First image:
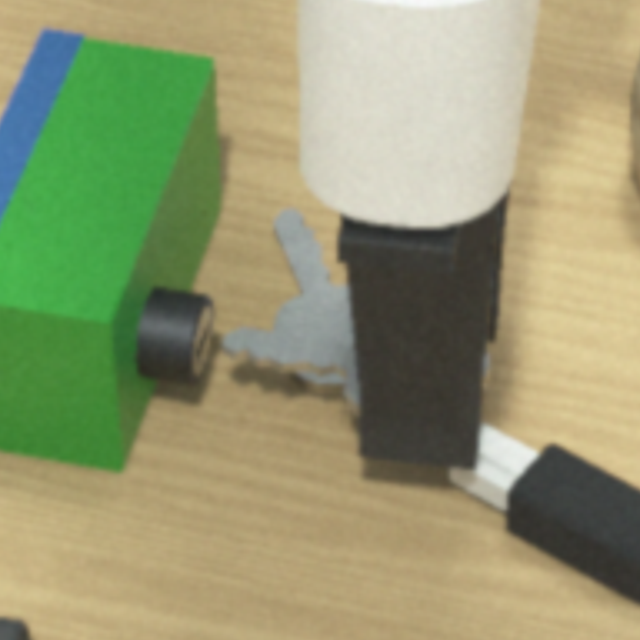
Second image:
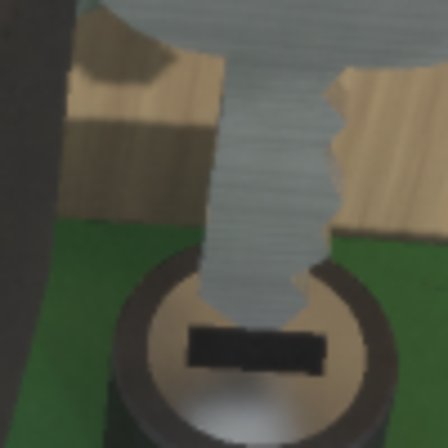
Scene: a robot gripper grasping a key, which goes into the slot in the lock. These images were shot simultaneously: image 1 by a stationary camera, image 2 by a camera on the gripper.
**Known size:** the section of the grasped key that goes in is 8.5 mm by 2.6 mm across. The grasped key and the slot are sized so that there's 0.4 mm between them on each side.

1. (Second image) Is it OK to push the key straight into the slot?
Yes. It's lined up and straight, so slide it straight in.
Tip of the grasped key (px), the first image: (223, 343)
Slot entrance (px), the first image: (202, 341)
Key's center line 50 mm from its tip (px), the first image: (465, 384)
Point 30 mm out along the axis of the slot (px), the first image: (346, 365)
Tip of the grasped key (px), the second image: (260, 312)
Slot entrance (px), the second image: (256, 350)
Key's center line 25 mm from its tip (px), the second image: (299, 58)
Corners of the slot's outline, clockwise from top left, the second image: (188, 324), (325, 333), (325, 376), (185, 367)
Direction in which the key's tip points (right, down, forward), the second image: [-0.10, 0.75, 0.65]
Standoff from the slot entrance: 4 mm
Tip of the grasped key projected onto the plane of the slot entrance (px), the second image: (254, 352)
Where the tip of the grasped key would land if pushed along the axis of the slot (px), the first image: (202, 340)
